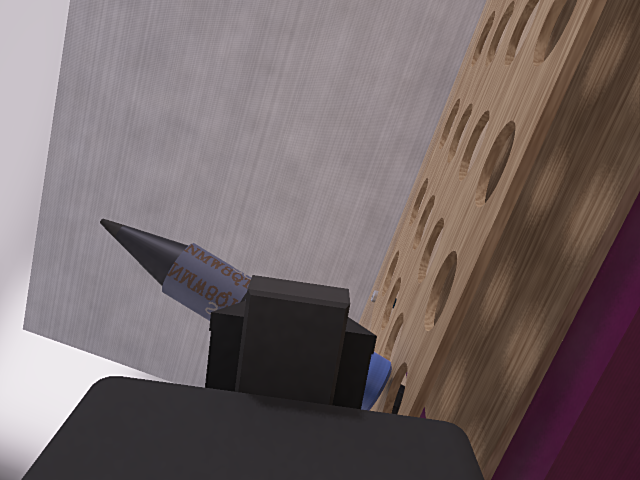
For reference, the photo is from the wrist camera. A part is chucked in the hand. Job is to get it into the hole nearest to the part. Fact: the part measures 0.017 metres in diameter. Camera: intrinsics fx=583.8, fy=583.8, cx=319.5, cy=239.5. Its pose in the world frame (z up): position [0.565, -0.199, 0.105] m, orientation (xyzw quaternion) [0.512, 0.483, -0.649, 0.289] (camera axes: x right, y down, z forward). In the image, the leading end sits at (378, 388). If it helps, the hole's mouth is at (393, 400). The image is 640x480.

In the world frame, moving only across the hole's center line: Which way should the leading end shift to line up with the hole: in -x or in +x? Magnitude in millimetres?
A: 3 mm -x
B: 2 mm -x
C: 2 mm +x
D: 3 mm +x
D
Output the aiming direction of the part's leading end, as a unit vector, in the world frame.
[0.20, -0.04, -0.98]
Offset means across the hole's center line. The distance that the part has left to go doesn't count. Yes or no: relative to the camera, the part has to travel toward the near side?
Yes
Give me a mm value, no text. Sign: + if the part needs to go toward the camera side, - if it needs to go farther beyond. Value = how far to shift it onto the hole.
10
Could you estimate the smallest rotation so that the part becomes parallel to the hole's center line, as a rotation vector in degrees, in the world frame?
[2, 12, 0]
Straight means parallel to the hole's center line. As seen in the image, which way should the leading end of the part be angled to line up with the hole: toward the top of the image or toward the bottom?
top
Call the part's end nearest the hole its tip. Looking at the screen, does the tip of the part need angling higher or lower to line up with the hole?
Higher
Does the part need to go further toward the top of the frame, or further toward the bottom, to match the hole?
Further toward the bottom
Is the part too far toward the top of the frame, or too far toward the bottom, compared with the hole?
Too far toward the top
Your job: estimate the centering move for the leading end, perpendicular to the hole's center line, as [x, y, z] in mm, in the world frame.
[3.5, 9.6, 0.0]
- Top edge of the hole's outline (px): (404, 362)
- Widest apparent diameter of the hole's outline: 81 px
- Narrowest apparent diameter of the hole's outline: 16 px
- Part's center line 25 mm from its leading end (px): (304, 343)
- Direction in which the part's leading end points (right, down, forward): [0.86, 0.51, -0.05]
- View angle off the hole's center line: 79°
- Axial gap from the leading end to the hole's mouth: 3 mm
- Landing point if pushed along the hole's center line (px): (388, 392)
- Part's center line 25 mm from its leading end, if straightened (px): (296, 360)
